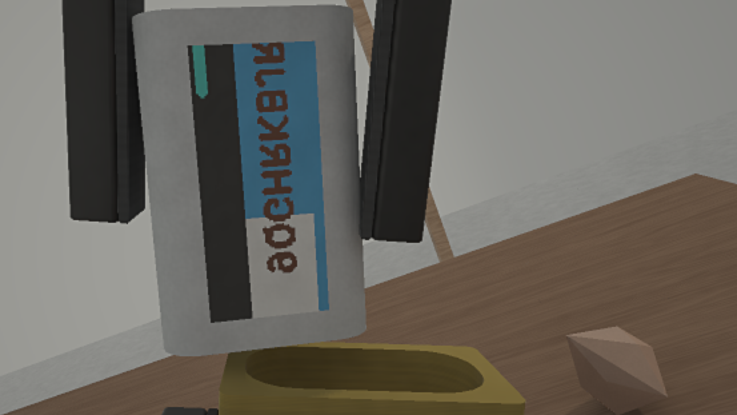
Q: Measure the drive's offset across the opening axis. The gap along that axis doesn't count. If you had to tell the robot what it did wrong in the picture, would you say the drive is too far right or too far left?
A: I'd say it's too far left.
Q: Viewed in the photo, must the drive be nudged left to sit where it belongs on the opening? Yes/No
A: No
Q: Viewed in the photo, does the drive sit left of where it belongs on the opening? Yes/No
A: Yes
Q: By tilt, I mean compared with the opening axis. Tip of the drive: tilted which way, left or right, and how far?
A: 5° to the right
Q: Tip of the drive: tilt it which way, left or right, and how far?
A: 5° to the left
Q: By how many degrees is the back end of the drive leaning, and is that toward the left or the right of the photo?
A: 5°, toward the left.
